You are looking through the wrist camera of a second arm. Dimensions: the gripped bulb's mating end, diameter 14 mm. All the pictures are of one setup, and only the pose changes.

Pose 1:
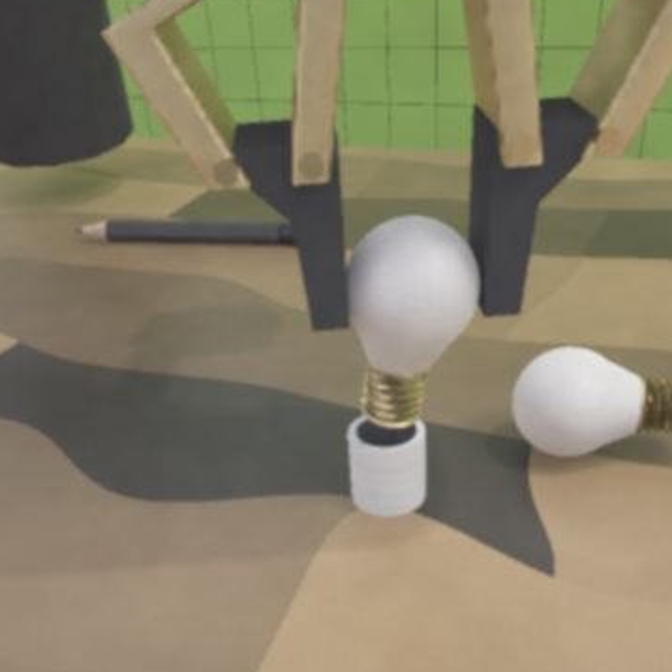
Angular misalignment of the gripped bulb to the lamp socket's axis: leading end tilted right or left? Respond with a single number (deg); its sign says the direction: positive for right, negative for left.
-10
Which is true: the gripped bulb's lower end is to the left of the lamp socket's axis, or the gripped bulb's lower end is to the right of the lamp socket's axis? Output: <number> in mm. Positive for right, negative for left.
+1.1
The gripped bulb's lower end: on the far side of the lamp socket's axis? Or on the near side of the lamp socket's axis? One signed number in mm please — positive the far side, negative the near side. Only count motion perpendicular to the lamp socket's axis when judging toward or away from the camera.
-4.8
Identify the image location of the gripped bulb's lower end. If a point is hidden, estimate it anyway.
(390, 412)
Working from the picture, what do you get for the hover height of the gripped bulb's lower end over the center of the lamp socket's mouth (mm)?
7.8

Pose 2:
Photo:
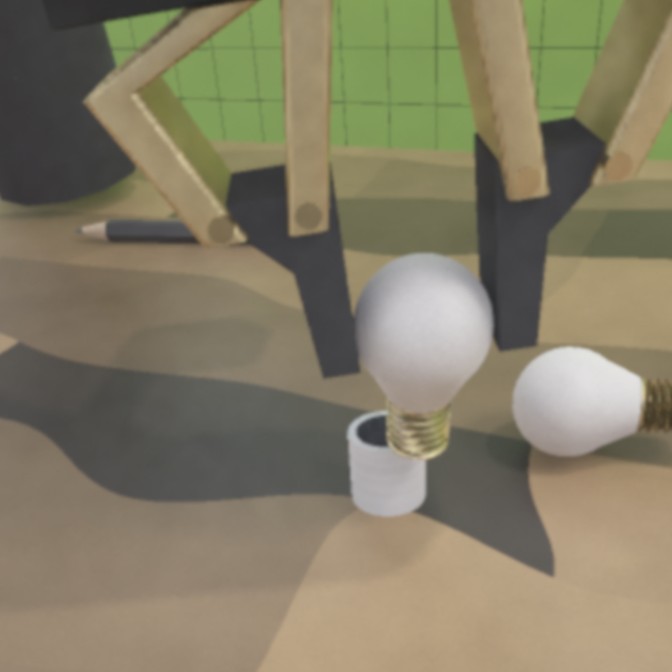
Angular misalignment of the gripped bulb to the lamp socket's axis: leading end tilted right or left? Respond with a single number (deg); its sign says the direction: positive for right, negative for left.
-2
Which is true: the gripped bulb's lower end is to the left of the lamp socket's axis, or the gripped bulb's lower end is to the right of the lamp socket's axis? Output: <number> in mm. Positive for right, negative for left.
+7.2
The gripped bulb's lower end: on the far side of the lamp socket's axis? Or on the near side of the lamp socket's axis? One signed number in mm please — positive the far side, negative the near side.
-10.7
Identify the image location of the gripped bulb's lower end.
(417, 440)
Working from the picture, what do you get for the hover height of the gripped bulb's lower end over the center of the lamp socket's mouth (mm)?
3.8
